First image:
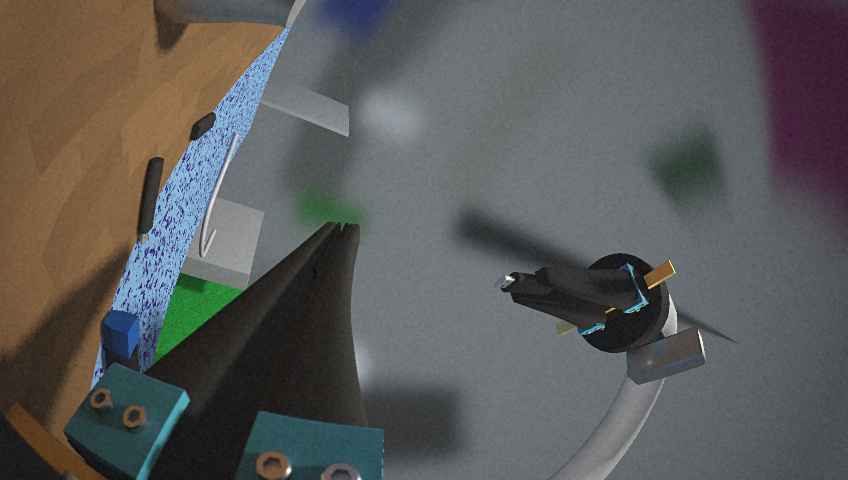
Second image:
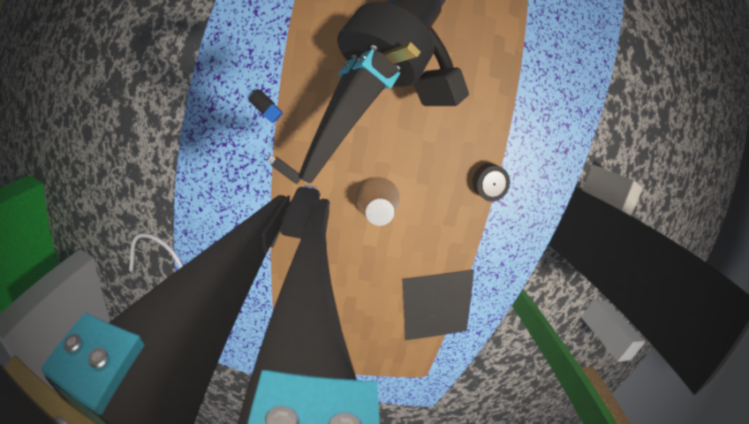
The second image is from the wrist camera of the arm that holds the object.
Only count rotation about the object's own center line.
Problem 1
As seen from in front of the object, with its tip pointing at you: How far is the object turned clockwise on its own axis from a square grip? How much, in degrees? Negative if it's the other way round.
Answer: -6

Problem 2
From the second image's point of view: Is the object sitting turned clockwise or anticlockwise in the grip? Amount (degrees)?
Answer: 6° clockwise

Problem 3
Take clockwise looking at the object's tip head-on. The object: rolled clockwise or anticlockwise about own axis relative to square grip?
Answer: anticlockwise

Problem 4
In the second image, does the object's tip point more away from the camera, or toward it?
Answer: away
